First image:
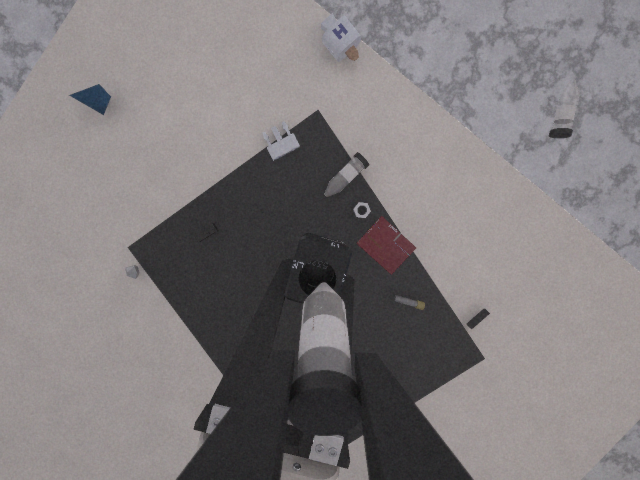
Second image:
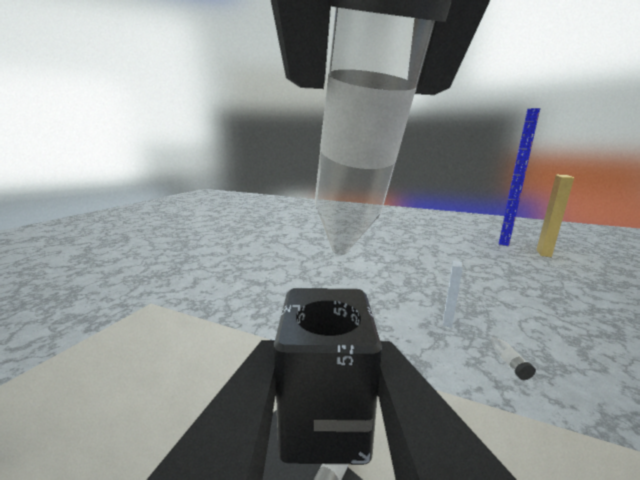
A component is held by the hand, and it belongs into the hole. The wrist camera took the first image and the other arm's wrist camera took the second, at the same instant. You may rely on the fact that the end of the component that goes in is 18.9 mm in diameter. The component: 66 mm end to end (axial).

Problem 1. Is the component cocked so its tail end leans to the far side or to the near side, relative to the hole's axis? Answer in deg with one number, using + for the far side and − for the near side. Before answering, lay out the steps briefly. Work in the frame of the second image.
If it were straight, the component would be seen about 71° from end-on
It's seen about 50° from end-on
Its tail end leans 71 - 50 = 21° to the near side, so its leading end points to the far side
Answer: -21
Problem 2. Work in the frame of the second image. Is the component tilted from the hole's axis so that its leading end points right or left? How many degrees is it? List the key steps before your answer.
Leading end at [339, 250]
50 mm back along its center line: [373, 73]
If it were straight, that would be at [345, 73]
The difference has a component of 23.7 px right
At about 4.18 px/mm, that's 23.7 / 4.18 = 5.7 mm
Its tail end leans asin(5.7 / 50) = 7° that way, so its leading end points left
Answer: 7° left
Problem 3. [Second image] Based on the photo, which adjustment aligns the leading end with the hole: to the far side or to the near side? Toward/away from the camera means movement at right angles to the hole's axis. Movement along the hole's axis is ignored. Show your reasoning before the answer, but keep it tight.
Leading end at [339, 250], hole at [328, 316]
Gap along the axis ≈ 22.9 mm
Pushed straight in, it lands at [337, 313]
Its miss has a component of 2.7 px to the far side
Scale that way ≈ 1.59 px/mm
Offset = 2.7 / 1.59 = 1.7 mm
Answer: Near side
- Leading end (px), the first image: [323, 286]
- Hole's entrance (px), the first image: [317, 278]
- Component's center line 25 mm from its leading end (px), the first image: [324, 320]
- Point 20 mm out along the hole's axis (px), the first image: [317, 286]
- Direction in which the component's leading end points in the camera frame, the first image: [0.01, -0.44, 0.90]
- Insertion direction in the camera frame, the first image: [0.00, -0.06, 1.00]
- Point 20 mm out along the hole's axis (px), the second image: [329, 260]
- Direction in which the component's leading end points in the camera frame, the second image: [-0.10, 0.77, 0.62]
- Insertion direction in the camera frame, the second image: [-0.01, 0.96, 0.30]
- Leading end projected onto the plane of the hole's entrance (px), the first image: [323, 277]
